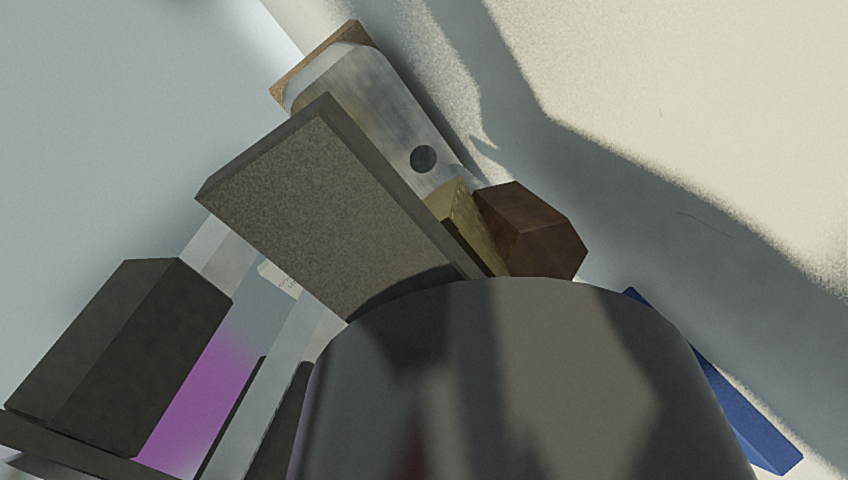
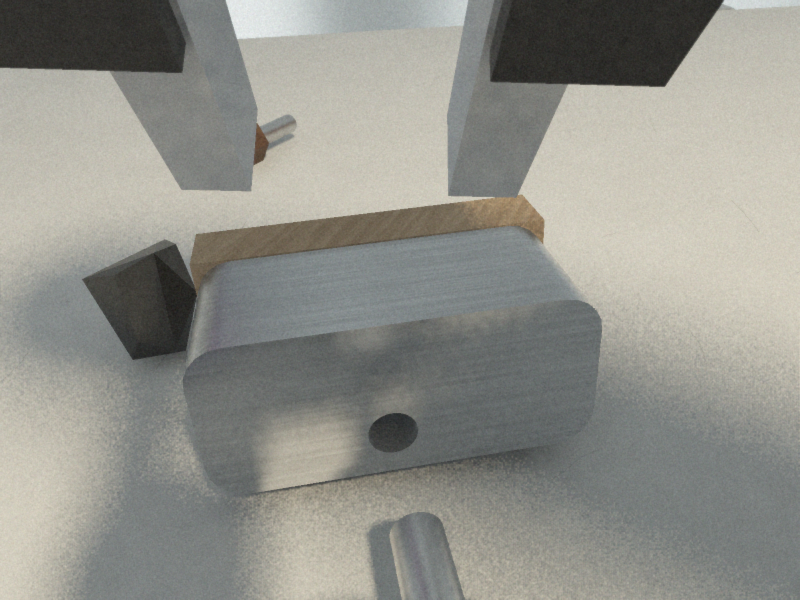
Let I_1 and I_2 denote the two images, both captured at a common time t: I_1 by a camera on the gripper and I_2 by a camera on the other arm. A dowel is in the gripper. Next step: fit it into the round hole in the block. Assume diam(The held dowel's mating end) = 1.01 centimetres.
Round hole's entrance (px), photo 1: (423, 159)
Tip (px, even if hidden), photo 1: (451, 177)
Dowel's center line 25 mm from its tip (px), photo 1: (482, 206)
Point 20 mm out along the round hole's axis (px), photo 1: (442, 174)
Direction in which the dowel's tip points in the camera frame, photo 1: [-0.30, -0.43, 0.85]
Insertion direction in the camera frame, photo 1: [-0.34, -0.40, 0.85]
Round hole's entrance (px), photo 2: (393, 433)
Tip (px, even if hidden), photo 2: (415, 528)
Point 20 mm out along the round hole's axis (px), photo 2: (409, 501)
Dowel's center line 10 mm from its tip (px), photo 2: (426, 571)
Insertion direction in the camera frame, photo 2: [-0.16, -0.49, 0.86]
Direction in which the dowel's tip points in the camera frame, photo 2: [-0.16, -0.44, 0.88]
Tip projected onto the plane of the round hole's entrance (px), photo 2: (393, 437)
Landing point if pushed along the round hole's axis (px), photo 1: (425, 157)
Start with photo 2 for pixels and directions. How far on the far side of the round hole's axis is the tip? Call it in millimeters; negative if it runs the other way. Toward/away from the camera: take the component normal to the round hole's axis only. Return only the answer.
1
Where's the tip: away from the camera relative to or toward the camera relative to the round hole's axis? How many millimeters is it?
1 mm away
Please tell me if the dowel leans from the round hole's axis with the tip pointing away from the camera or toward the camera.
Away
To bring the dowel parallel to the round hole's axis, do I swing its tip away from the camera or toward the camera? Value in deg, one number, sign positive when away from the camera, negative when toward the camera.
-3
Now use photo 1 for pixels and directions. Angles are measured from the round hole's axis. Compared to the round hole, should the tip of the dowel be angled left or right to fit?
Left.
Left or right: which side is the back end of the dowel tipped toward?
Left
